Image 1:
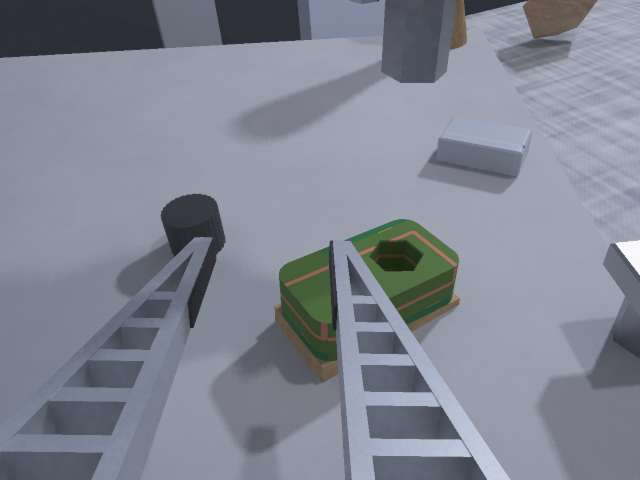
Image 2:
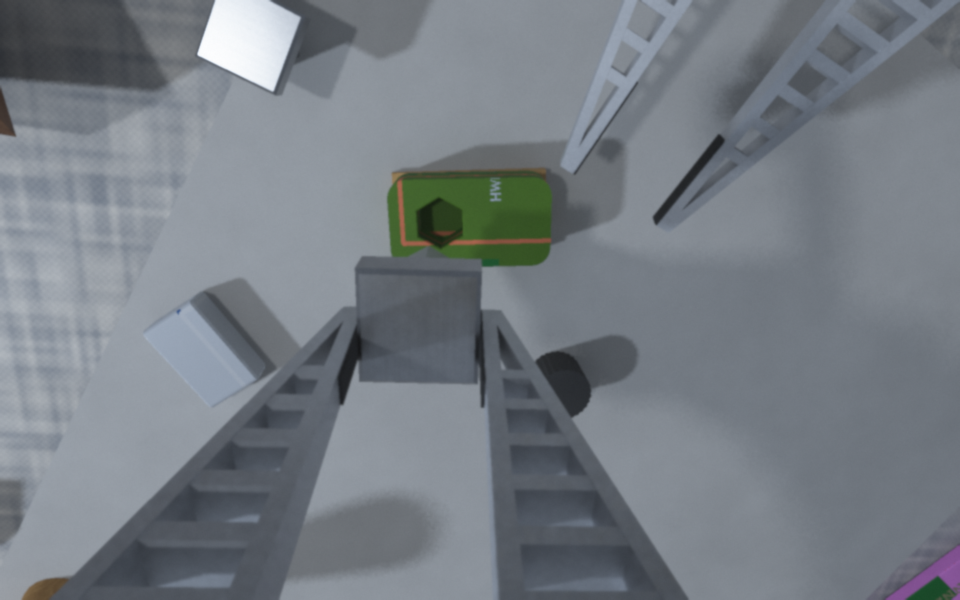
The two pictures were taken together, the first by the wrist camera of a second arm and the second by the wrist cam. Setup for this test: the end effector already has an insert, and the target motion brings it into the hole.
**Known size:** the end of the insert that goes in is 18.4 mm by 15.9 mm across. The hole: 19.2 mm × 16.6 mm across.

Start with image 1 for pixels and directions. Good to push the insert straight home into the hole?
No. Roll the insert 3.0° counterclockwise, as seen from its rear end. Then slide it straight in.
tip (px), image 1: (413, 71)
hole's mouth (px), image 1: (396, 255)
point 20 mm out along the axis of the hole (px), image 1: (400, 208)
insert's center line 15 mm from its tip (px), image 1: (419, 16)
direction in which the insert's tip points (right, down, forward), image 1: [0.01, 0.79, 0.61]
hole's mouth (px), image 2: (440, 223)
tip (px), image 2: (428, 279)
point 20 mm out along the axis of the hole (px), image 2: (437, 236)
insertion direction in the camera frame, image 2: [-0.02, -0.34, 0.94]
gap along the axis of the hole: 66.6 mm
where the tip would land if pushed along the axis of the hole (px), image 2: (439, 224)
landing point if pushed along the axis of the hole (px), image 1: (396, 254)

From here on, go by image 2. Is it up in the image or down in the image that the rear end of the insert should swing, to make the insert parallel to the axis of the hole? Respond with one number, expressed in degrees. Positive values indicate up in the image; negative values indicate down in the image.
0.0
